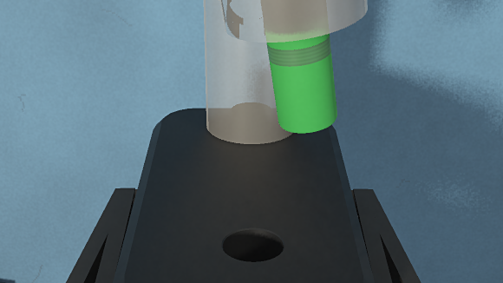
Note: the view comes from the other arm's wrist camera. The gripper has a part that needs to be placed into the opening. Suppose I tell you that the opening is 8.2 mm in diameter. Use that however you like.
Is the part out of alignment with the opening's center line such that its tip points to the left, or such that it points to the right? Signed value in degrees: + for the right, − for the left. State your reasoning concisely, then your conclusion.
Tip at (308, 120)
10 mm back along its center line: (298, 40)
If it were straight, that would be at (312, 38)
The difference has a component of 13.9 px to the left
At about 8.81 px/mm, that's 13.9 / 8.81 = 1.6 mm
Its rear end leans asin(1.6 / 10) = 9° that way, so its tip points to the right
Answer: 9
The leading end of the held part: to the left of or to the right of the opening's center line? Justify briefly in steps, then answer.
Tip at (308, 120), opening at (253, 244)
Gap along the axis ≈ 18.3 mm
Pushed straight in, it lands at (301, 248)
Its miss has a component of 48.7 px to the right
Scale that way ≈ 7.49 px/mm
Offset = 48.7 / 7.49 = 6.5 mm
Answer: Right
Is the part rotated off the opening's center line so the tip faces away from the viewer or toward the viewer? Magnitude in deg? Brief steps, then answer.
Tip at (308, 120)
10 mm back along its center line: (298, 40)
If it were straight, that would be at (312, 38)
The difference has a component of 1.2 px toward the viewer
At about 2.64 px/mm, that's 1.2 / 2.64 = 0.5 mm
Its rear end leans asin(0.5 / 10) = 3° that way, so its tip points away from the viewer
Answer: Away, 3°
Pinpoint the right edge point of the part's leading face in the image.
(337, 116)
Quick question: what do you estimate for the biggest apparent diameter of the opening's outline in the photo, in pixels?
60 px
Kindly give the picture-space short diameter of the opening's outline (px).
32 px
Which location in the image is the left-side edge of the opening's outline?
(222, 243)
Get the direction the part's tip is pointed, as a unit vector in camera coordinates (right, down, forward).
[0.15, 0.83, 0.53]
